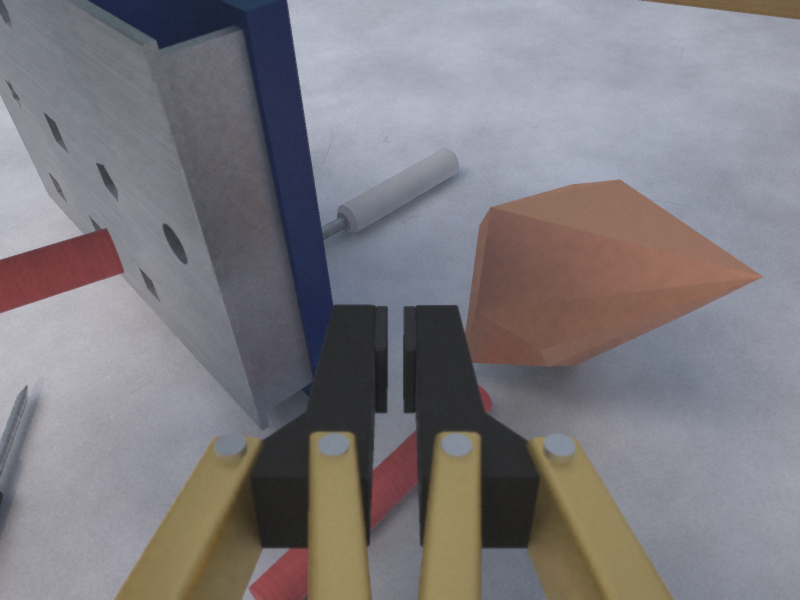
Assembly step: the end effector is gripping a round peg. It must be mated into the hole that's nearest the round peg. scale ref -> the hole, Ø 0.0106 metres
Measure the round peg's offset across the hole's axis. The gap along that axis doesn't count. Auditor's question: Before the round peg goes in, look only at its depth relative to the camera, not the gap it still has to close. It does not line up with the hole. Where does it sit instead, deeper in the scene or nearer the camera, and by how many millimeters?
Nearer the camera, 2.9 mm

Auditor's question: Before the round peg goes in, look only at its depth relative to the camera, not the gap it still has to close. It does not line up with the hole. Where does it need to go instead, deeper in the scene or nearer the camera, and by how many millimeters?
Deeper in the scene, 2.9 mm

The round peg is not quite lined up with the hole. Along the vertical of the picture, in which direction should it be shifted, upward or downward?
Downward

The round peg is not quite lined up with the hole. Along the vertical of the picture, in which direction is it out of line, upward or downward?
Upward

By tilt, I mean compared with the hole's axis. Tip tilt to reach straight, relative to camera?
6.2° away from the camera.

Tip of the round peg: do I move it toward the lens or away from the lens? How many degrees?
Away from the lens, 6.2°

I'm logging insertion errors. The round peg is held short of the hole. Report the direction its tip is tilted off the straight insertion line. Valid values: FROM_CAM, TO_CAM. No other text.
TO_CAM

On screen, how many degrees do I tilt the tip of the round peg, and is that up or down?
7.8°, up

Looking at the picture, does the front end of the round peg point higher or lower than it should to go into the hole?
lower

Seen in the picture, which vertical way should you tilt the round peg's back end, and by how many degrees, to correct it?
Down, 7.8°
